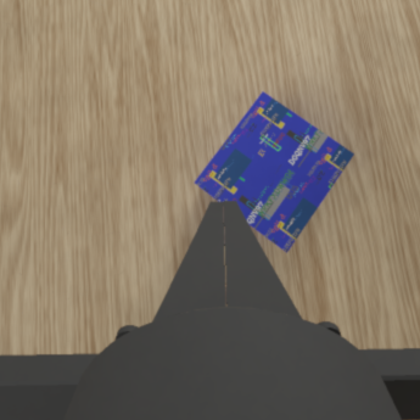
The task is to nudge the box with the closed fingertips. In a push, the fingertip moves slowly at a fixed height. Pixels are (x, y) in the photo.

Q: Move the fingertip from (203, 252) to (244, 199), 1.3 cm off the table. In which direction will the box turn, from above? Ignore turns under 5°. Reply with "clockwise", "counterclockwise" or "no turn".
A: no turn
